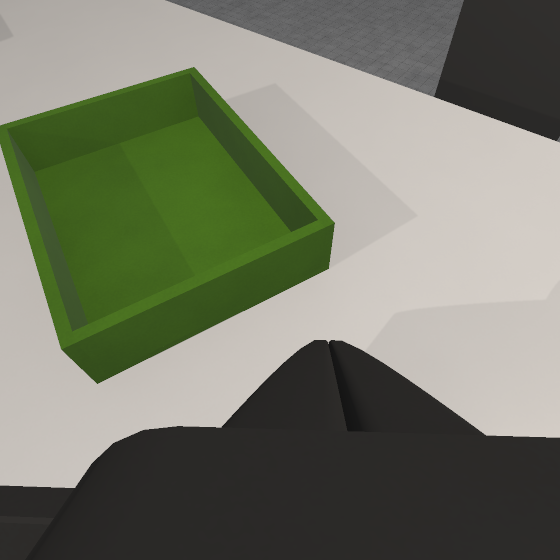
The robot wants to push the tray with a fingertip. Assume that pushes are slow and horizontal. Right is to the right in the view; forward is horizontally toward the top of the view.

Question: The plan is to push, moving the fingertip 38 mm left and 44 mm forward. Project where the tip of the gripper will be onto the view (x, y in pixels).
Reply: (210, 246)

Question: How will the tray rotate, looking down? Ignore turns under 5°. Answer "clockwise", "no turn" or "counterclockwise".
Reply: no turn

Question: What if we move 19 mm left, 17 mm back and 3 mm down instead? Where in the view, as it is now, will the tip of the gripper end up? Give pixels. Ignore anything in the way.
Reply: (261, 424)

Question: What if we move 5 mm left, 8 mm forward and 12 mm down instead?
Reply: (308, 352)

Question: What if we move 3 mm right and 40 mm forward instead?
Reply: (329, 252)

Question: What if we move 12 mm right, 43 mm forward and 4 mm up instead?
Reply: (354, 239)

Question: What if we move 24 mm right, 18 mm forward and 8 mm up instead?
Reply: (404, 293)

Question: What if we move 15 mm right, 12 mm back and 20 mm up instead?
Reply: (400, 373)
